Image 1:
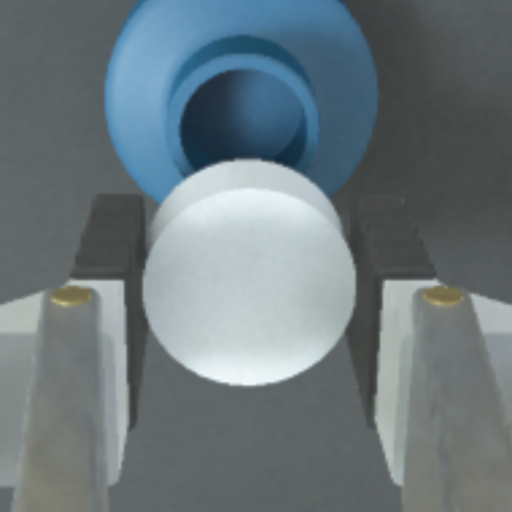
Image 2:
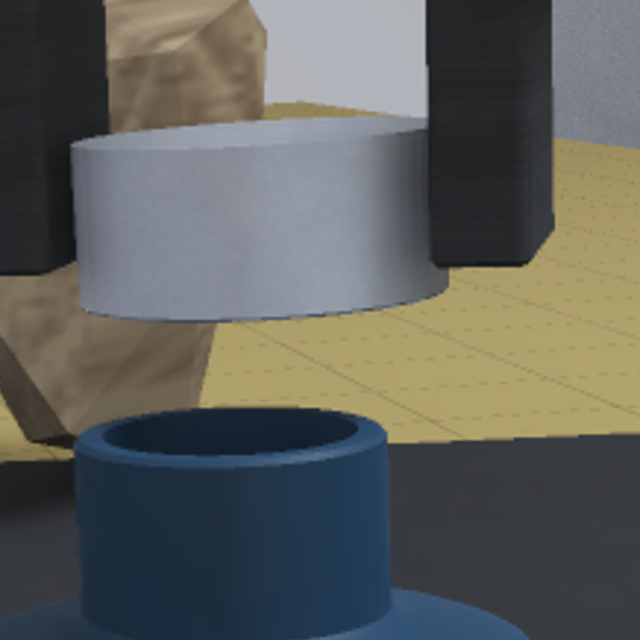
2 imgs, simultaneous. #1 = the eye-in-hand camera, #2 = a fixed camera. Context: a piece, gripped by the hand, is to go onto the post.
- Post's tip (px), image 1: (243, 131)
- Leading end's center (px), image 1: (245, 254)
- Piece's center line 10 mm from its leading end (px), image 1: (248, 280)
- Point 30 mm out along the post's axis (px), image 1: (248, 195)
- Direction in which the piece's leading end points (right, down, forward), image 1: [-0.01, -0.39, 0.92]
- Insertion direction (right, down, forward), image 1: [0.00, -0.39, 0.92]
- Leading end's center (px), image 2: (262, 296)
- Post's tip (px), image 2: (229, 431)
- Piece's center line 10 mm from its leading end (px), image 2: (257, 178)
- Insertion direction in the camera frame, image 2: [0.06, 0.98, 0.17]
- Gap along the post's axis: 8 mm
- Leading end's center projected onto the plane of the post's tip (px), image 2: (265, 394)
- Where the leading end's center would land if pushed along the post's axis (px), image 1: (244, 234)

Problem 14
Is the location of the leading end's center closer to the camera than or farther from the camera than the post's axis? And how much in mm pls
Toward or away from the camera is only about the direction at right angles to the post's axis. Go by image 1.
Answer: 17 mm farther

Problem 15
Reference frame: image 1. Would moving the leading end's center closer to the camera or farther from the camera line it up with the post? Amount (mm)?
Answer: 17 mm closer

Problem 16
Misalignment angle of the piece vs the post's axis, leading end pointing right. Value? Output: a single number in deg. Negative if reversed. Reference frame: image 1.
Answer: -0.8

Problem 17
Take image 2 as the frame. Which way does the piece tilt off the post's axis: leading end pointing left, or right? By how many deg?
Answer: 0.8 degrees right

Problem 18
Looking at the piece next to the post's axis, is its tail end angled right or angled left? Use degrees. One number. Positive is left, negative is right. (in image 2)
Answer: 0.8
